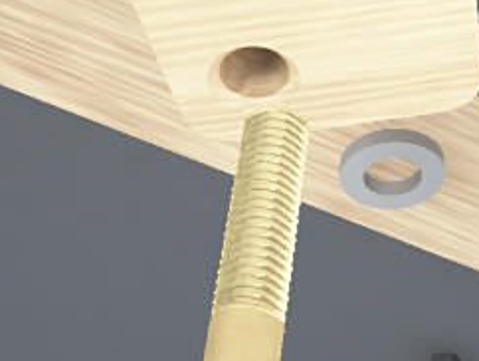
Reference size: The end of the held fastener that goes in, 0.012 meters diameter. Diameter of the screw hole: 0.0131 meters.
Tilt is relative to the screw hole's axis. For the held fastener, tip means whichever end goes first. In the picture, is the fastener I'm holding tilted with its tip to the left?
No
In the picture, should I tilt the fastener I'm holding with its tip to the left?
Yes
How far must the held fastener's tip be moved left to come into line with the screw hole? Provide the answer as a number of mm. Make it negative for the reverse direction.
4.5
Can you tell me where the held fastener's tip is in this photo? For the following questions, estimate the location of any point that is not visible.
[276, 127]
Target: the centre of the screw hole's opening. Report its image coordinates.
[253, 80]
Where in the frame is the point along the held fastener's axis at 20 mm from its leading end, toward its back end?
[263, 217]
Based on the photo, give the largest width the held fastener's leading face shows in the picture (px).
65
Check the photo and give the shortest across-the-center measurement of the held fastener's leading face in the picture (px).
44
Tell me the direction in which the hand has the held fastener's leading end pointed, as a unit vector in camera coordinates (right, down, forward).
[0.13, -0.84, 0.52]
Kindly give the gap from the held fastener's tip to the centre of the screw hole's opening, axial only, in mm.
10.9
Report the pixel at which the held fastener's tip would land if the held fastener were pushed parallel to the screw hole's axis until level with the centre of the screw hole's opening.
[278, 82]
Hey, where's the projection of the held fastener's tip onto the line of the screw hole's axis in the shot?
[251, 126]
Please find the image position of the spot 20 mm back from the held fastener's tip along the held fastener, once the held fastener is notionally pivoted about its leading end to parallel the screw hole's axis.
[272, 218]
